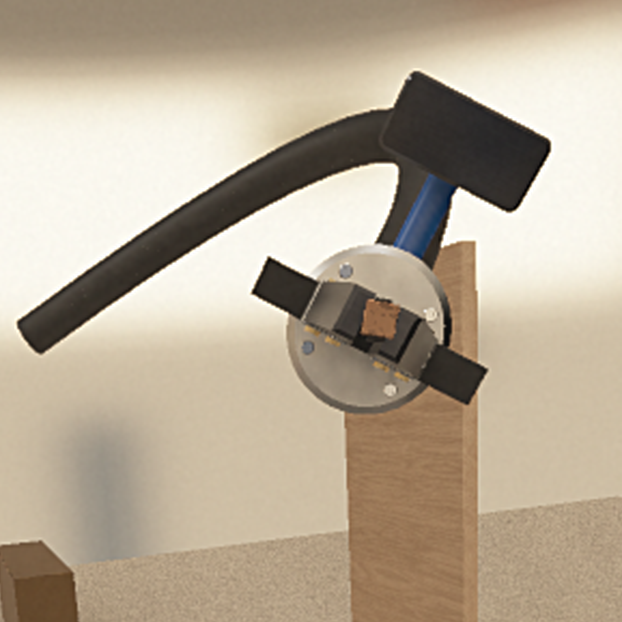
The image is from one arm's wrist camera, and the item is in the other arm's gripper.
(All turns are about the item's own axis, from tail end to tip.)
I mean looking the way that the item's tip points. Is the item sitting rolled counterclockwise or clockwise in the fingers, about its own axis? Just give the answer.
clockwise
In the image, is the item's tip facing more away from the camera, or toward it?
toward
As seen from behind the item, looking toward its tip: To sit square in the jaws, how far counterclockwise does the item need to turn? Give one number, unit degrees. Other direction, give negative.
17
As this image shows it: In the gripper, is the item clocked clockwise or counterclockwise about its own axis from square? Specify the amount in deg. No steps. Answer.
17 deg counterclockwise
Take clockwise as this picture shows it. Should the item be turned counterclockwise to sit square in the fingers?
no
